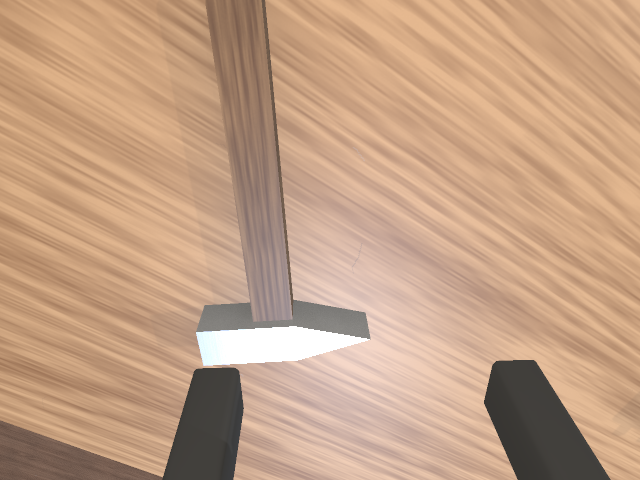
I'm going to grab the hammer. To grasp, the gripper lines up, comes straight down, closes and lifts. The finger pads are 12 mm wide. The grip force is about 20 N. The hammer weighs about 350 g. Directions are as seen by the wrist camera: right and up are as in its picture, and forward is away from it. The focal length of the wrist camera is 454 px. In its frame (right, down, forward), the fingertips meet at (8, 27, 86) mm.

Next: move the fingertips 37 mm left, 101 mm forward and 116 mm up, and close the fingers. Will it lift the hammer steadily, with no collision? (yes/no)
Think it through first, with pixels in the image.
Open fingertips: (194, 24) and (306, 23)
Their height above the table: 6 mm
Way in: clear.
The fingers overlap it by 12 mm from their tips.
Width at the pads: 21 mm
Once gripped, the pads press on it head-on.
Weight: about 350 g
Center of mass: (268, 317), 147 mm horizontally from the middle of where it's gripped
That's more twist than the pads can resist.
Answer: no
